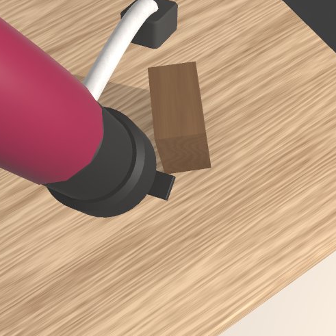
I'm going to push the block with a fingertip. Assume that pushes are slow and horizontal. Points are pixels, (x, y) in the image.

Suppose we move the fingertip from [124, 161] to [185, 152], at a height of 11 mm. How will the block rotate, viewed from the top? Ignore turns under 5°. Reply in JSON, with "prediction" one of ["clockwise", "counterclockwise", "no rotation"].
{"prediction": "counterclockwise"}
